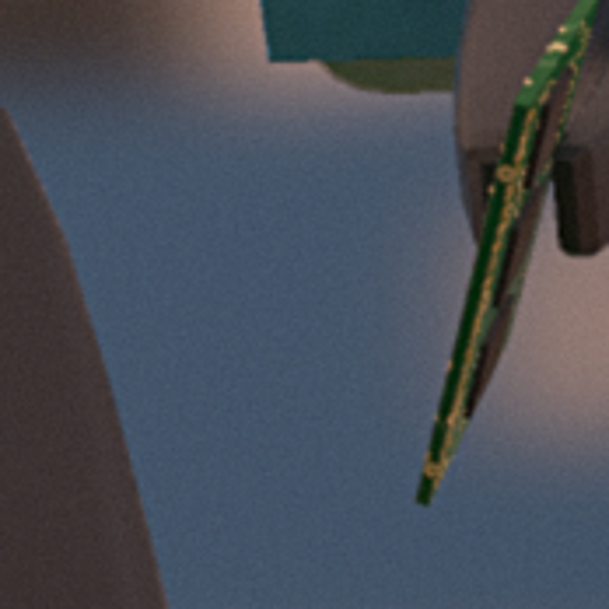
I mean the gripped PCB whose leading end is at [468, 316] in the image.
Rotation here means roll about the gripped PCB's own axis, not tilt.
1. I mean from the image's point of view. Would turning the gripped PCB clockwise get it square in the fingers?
No
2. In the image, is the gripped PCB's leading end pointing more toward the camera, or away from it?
Toward
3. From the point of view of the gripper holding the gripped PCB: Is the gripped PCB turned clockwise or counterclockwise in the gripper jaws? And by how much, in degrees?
Counterclockwise, 18°
